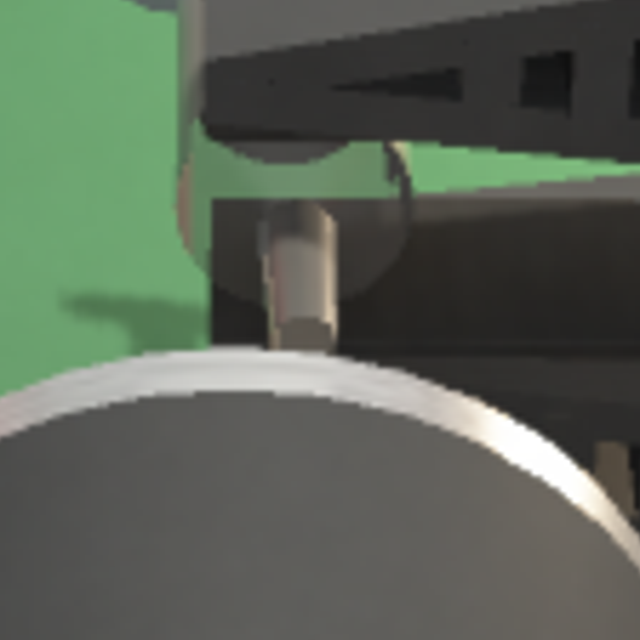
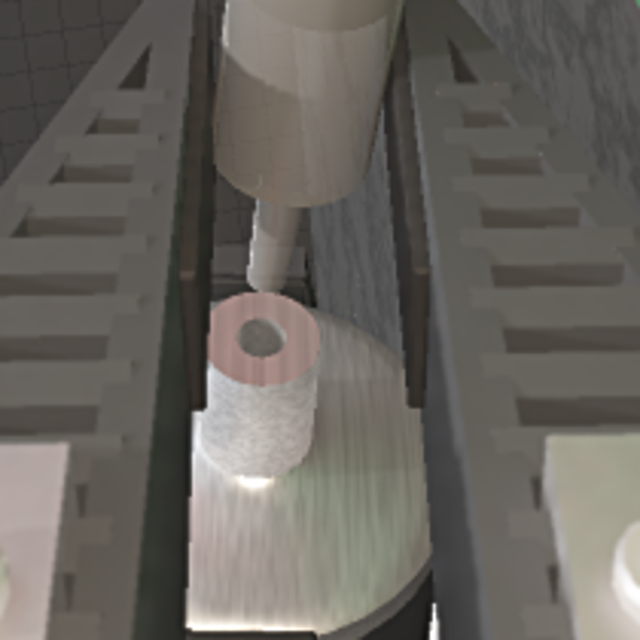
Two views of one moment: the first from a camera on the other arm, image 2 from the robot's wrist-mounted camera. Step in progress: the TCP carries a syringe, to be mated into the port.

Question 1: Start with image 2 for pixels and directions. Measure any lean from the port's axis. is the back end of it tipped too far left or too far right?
right
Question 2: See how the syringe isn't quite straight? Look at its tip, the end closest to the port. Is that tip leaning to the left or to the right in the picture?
Left
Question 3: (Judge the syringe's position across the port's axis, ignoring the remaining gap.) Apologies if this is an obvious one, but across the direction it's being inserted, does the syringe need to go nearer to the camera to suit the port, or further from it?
further
